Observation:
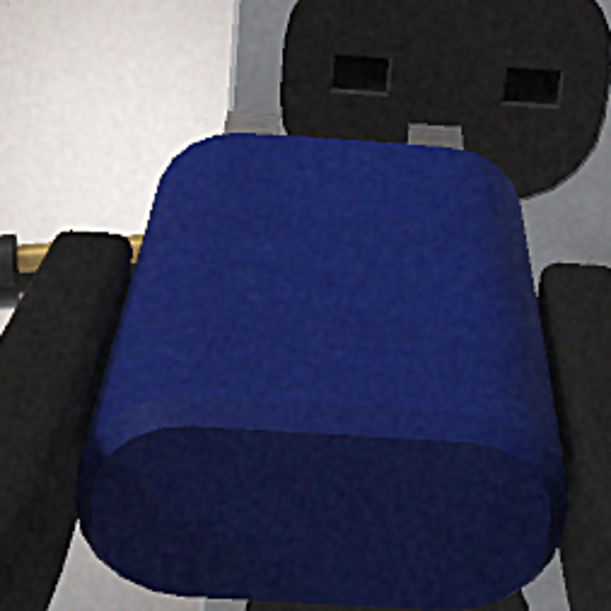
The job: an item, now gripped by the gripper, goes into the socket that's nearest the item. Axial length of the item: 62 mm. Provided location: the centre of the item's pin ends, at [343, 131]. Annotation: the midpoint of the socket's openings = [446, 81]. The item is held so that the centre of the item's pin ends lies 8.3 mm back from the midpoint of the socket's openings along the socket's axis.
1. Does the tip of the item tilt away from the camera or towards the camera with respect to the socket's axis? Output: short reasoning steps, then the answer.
Tip at [343, 131]
50 mm back along its center line: [328, 417]
If it were straight, that would be at [330, 386]
The difference has a component of 31.9 px away from the camera
At about 9.69 px/mm, that's 31.9 / 9.69 = 3.3 mm
Its tail end leans asin(3.3 / 50) = 4° that way, so its tip points towards the camera
So: Towards
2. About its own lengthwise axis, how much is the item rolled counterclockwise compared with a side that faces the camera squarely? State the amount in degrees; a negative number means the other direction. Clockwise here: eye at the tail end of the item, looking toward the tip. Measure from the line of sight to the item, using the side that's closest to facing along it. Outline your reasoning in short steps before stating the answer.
Across its tip, its midline runs from [227, 123] to [459, 139]
Square to the camera, that would run from [227, 125] to [459, 136]
So it's rolled about 2° clockwise
So: -2
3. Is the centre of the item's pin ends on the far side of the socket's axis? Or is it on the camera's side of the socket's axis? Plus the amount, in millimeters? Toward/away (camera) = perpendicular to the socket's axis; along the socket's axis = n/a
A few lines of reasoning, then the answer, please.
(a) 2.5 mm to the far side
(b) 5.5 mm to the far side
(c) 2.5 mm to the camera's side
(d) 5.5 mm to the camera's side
Tip at [343, 131], socket at [446, 81]
Gap along the axis ≈ 8.3 mm
Pushed straight in, it lands at [345, 102]
Its miss has a component of 17.8 px away from the camera
Scale that way ≈ 7.19 px/mm
Offset = 17.8 / 7.19 = 2.5 mm
So: a
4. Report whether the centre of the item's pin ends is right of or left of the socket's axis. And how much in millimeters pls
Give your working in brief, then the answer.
Tip at [343, 131], socket at [446, 81]
Gap along the axis ≈ 8.3 mm
Pushed straight in, it lands at [345, 102]
Its miss has a component of 102.0 px left
Scale that way ≈ 7.85 px/mm
Offset = 102.0 / 7.85 = 13.0 mm
So: Left, 13.0 mm
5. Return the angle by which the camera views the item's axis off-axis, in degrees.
30°
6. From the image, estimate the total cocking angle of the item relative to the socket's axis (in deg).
4°
